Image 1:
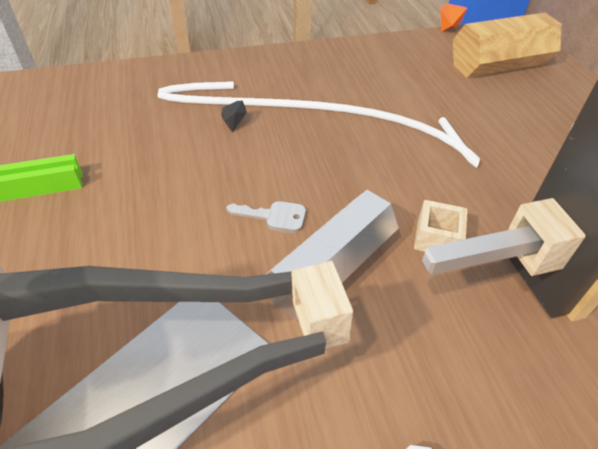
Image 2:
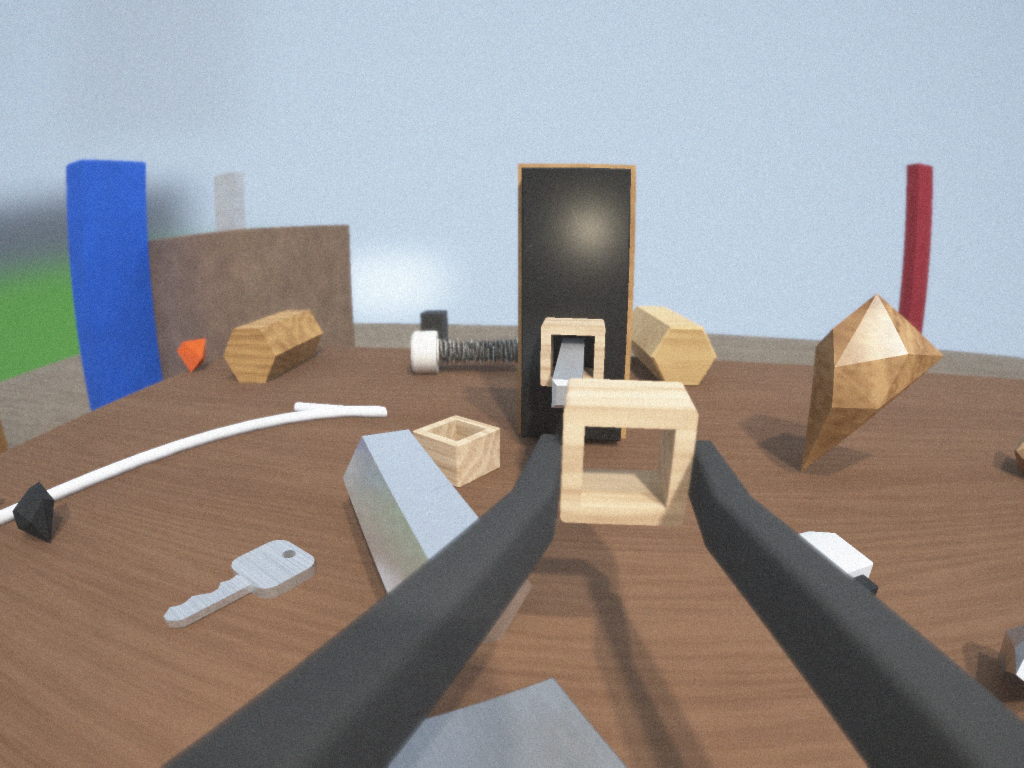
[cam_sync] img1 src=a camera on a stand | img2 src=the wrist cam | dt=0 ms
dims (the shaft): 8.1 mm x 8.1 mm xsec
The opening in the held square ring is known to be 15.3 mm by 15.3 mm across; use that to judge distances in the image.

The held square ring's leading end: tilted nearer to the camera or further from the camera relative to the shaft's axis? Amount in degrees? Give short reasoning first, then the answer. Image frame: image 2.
If it were straight, the held square ring would be seen about 21° from end-on
It's seen about 23° from end-on
Its tail end leans 23 - 21 = 2° further from the camera, so its leading end points nearer to the camera
Answer: 2 degrees nearer
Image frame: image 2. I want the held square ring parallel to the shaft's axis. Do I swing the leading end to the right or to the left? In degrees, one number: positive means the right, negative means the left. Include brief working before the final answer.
Leading end at (622, 434)
10 mm back along its center line: (625, 456)
If it were straight, that would be at (625, 454)
The difference has a component of 0.5 px to the right
At about 5.57 px/mm, that's 0.5 / 5.57 = 0.1 mm
Its tail end leans asin(0.1 / 10) = 1° that way, so its leading end points to the left
Answer: 1
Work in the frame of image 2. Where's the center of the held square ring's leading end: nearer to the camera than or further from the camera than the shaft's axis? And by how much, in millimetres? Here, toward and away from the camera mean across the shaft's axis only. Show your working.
Image 2: leading end at (622, 434), shaft at (566, 395)
Image 1: leading end at (340, 301), shaft at (426, 261)
Let g be the gap along the axis, d the offset away from image 2's camera, and s the offset to the right in image 2
s ≈ 12.9 mm
In image 2 it looks 5.8 mm out along the axis: 0.3 g + 0.94 d - 0.14 s = 5.8
In image 1 it looks 32.7 mm out along the axis: 0.91 g + 0.34 d - 0.24 s = 32.7
Solving: g = 41.2 mm, d = -5.1 mm
Answer: 5.1 mm nearer
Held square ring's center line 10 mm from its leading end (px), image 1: (314, 308)
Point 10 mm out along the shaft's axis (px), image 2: (564, 407)
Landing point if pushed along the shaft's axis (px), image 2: (614, 378)
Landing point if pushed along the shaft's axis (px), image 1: (444, 278)
